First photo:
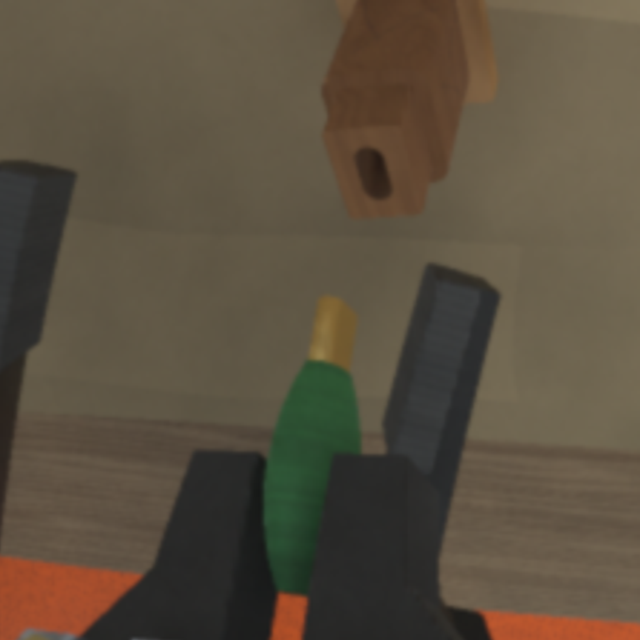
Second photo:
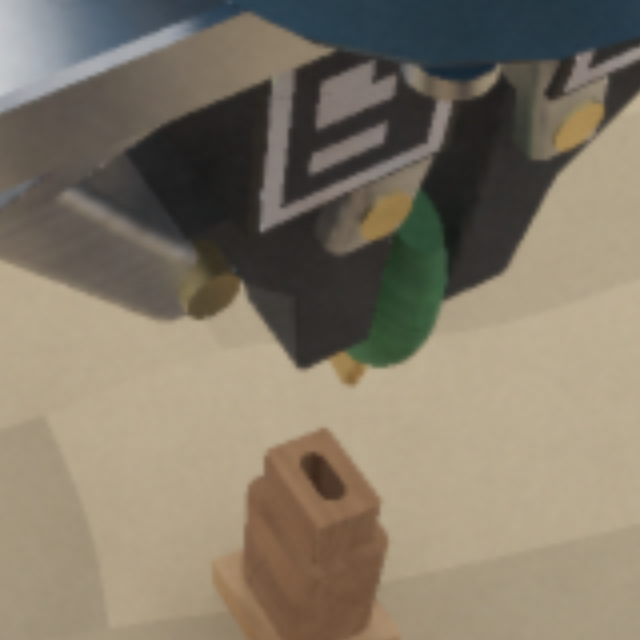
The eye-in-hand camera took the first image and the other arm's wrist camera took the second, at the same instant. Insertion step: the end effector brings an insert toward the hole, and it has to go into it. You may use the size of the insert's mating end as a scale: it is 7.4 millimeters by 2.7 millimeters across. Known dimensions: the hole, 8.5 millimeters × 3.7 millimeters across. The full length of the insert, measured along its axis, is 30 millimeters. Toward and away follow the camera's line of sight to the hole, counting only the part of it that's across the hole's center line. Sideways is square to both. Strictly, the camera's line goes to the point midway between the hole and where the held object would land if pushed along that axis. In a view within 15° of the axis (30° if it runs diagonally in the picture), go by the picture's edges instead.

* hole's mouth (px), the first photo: [373, 174]
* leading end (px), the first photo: [338, 307]
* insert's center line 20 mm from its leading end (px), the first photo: [312, 495]
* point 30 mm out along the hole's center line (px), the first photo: [322, 377]
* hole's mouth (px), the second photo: [322, 476]
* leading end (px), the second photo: [339, 357]
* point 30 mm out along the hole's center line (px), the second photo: [349, 295]
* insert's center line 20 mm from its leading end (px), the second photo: [383, 271]
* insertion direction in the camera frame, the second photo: [-0.01, 0.58, 0.81]
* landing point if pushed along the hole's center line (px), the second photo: [322, 476]
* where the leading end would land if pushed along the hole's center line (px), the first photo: [373, 173]

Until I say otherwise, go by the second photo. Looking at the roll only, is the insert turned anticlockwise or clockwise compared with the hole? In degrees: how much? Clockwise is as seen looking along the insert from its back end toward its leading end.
0.7 degrees anticlockwise

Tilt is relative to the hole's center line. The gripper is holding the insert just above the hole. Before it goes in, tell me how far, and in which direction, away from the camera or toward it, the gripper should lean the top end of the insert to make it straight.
20.2 degrees, away from the camera

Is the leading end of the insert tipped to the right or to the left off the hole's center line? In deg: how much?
8.4 degrees left

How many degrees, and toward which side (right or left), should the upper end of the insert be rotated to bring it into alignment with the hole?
8.4° to the left

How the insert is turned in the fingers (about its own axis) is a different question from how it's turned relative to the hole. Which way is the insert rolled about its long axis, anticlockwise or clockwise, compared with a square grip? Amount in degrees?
3.2 degrees clockwise
